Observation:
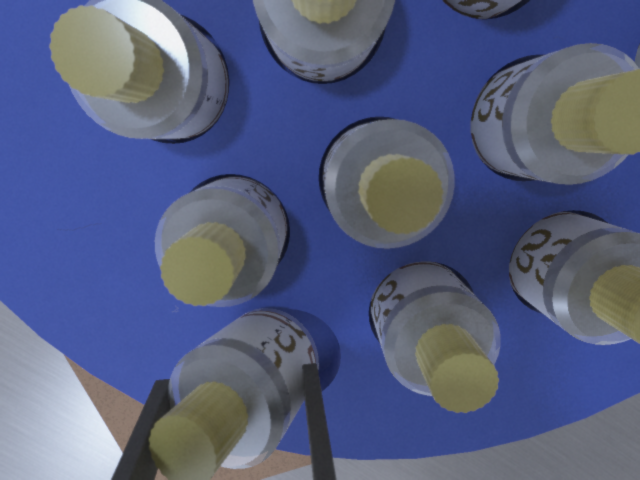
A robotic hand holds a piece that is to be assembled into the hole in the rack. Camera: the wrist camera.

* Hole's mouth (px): (289, 356)
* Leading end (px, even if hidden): (273, 353)
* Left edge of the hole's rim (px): (237, 348)
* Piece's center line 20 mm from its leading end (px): (239, 390)
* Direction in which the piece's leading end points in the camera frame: [0.28, -0.11, 0.95]
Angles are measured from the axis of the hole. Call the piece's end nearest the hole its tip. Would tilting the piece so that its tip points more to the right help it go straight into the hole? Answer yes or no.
no
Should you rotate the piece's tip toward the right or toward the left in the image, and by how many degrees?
Toward the left, 17°
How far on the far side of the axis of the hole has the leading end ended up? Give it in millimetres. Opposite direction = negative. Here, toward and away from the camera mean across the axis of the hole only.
-2.6
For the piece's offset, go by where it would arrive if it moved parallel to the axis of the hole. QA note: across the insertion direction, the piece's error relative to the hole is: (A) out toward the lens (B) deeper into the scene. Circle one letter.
A
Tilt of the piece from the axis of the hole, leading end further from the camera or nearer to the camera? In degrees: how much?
4° further
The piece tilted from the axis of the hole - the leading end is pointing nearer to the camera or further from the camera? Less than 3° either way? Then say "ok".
Further
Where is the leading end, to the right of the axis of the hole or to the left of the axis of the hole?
Left
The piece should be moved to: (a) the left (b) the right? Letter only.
b
